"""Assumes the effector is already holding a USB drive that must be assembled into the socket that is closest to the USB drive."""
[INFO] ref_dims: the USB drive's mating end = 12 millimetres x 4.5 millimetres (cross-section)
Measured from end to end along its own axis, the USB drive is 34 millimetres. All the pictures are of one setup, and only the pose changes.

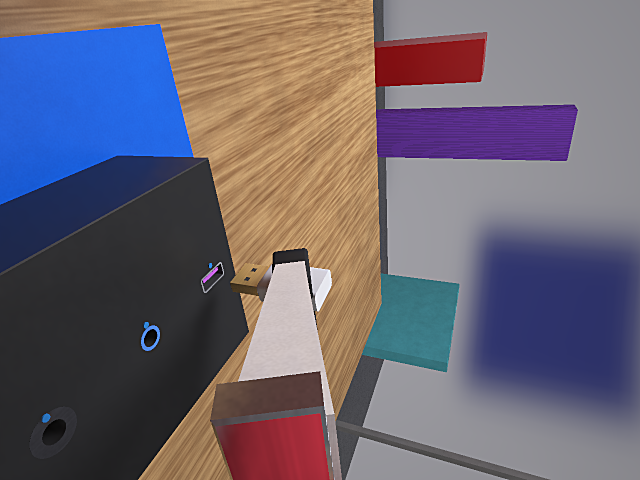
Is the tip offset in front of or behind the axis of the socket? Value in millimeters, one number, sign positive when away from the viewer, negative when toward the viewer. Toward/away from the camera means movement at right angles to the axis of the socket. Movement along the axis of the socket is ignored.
-0.3
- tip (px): (238, 277)
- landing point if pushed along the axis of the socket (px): (213, 273)

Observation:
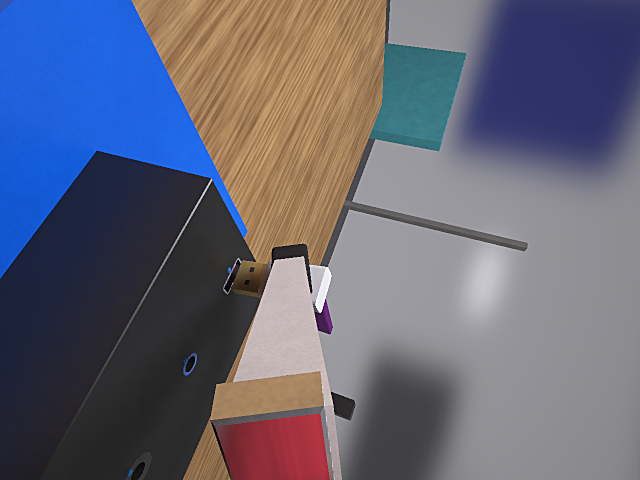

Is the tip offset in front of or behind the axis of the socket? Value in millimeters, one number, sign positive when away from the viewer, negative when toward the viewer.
-2.8
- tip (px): (238, 276)
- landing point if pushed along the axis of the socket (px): (230, 274)

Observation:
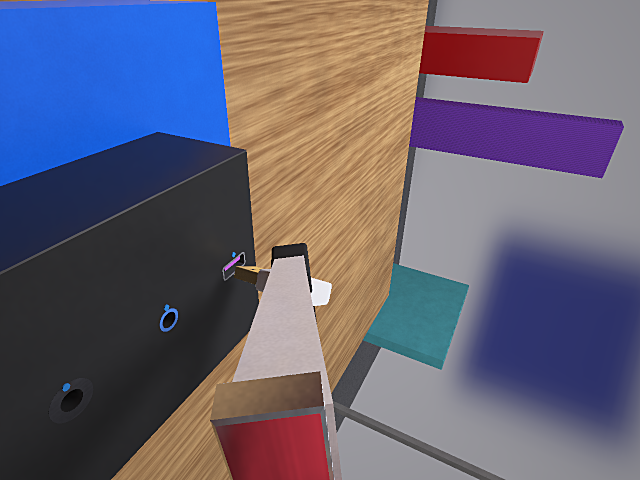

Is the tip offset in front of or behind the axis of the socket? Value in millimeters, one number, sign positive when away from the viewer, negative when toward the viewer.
-1.5
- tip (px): (245, 271)
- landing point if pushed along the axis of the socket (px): (231, 267)

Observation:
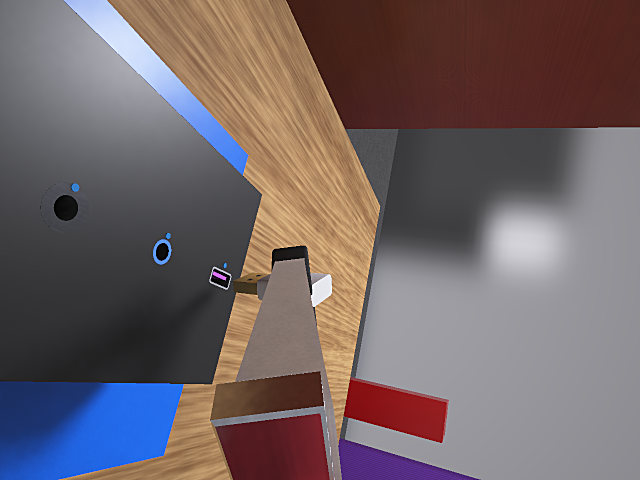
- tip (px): (243, 282)
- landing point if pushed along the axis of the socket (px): (220, 278)

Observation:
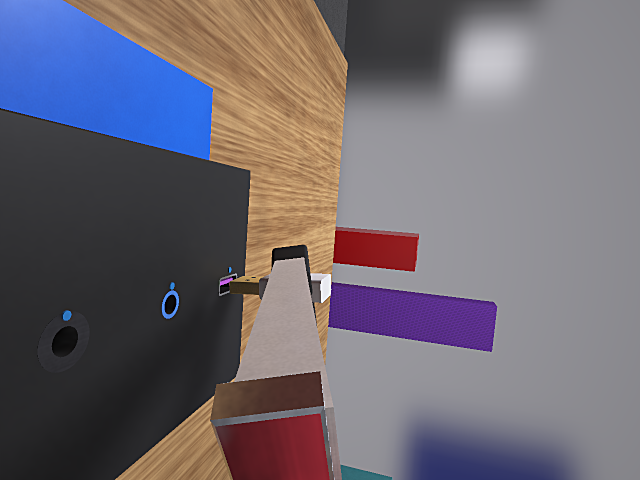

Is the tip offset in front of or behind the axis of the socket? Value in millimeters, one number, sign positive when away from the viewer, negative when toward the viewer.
1.6
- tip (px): (236, 284)
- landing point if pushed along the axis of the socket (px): (230, 283)
